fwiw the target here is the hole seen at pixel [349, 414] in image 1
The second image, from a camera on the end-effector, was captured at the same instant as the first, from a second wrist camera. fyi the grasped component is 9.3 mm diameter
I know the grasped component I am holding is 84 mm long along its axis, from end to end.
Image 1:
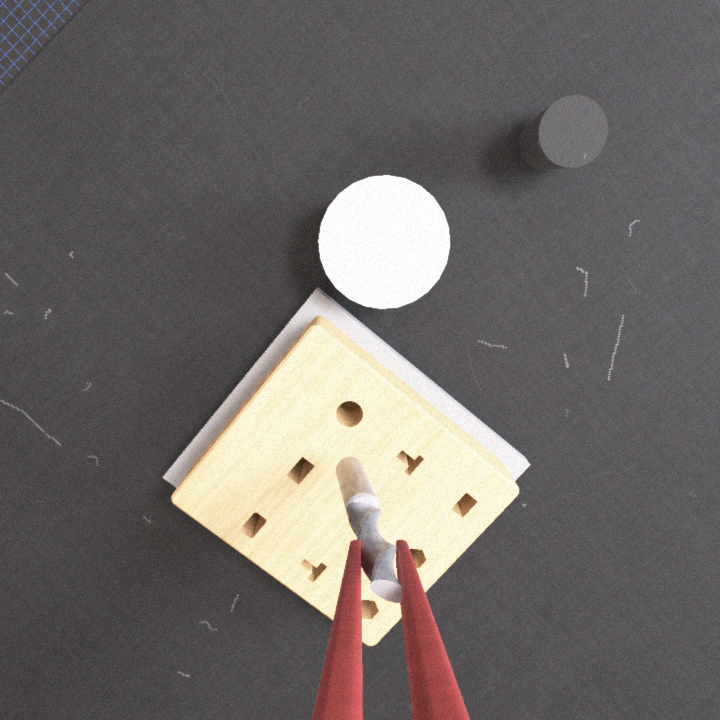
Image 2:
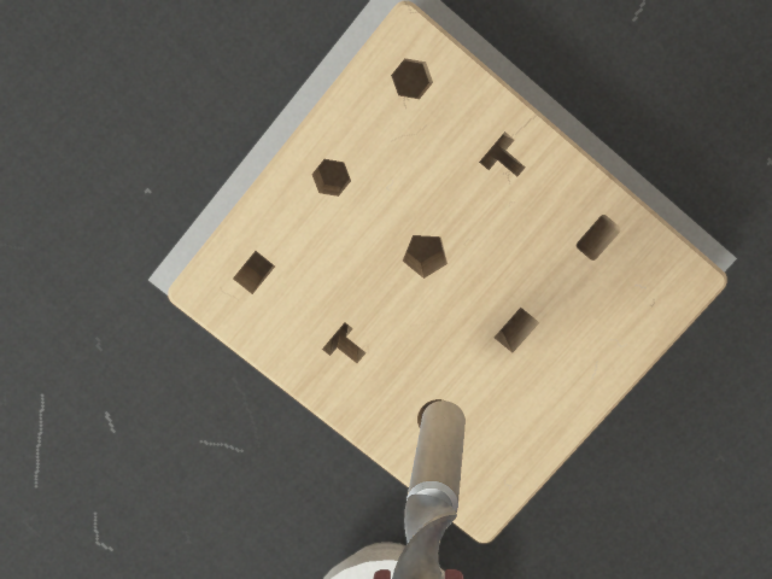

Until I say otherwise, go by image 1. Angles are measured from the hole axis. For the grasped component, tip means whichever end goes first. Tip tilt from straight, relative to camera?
6° away from the camera.
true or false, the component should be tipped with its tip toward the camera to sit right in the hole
true
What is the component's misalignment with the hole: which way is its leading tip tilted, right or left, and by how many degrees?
Left, 6 degrees
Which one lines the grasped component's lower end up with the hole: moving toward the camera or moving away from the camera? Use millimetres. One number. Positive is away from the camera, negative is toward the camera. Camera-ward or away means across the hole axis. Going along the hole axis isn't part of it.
-10
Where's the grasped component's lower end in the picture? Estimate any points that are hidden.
(349, 469)
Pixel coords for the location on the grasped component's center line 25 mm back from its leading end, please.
(358, 494)
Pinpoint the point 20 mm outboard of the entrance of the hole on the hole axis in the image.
(348, 431)
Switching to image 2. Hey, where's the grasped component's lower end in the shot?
(443, 418)
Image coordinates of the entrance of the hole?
(438, 419)
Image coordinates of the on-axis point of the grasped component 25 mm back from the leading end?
(436, 473)
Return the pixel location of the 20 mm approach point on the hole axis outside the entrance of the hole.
(442, 448)
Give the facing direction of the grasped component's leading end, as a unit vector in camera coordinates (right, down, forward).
[0.11, -0.29, 0.95]
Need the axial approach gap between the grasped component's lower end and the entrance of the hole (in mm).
29
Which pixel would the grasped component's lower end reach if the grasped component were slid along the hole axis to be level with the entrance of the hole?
(437, 379)
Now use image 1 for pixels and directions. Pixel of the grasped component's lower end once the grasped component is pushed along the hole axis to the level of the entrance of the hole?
(350, 439)
